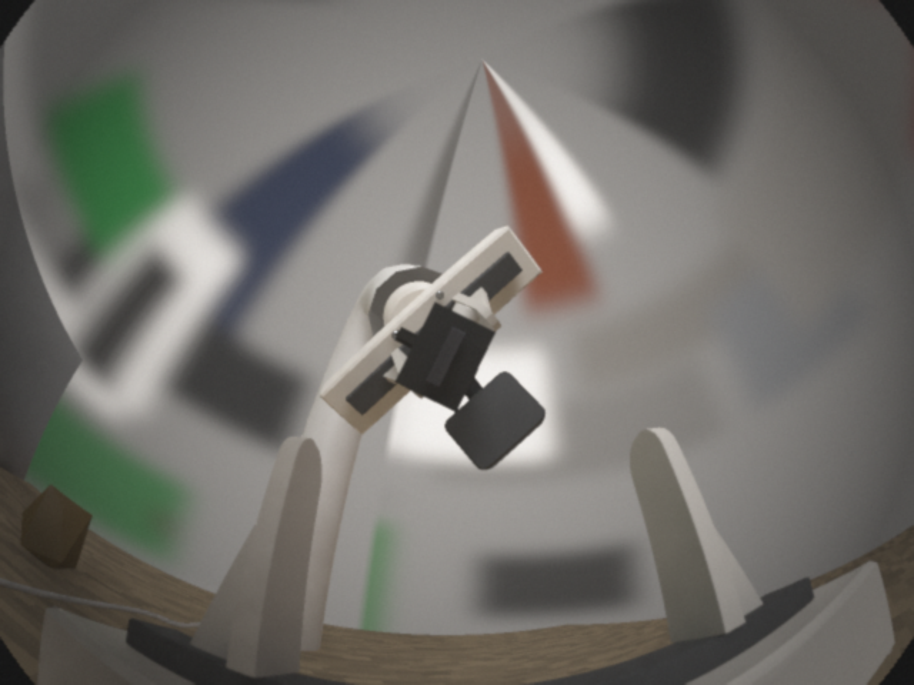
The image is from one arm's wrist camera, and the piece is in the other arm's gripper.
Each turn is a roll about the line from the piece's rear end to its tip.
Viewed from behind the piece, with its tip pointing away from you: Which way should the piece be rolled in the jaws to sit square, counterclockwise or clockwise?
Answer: Counterclockwise
